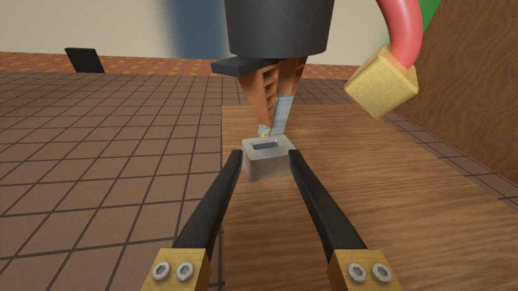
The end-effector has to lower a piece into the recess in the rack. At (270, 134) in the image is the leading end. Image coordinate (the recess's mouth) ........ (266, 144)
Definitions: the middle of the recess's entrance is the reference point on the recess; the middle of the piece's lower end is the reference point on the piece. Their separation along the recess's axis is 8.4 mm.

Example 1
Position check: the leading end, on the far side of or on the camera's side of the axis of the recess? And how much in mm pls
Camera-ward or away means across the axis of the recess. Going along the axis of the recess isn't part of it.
far side, 7.6 mm
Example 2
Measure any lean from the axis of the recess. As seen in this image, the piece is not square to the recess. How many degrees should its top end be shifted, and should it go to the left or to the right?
5 degrees, to the left
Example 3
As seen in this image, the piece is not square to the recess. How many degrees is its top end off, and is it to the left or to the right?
5 degrees, to the right
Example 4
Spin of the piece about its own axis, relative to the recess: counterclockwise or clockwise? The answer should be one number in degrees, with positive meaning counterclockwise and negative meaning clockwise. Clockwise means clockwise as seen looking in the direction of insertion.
9
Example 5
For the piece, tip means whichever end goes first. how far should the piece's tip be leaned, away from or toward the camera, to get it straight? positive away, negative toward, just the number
+4°
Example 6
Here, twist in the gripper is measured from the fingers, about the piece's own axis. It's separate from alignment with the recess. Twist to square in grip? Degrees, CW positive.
-29°
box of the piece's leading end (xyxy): [257, 130, 283, 137]
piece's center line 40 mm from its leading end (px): (279, 97)
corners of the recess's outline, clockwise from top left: (251, 143), (276, 139), (280, 145), (254, 148)
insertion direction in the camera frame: [-0.07, 0.80, 0.60]
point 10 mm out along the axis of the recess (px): (267, 136)
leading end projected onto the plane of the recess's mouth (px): (269, 140)
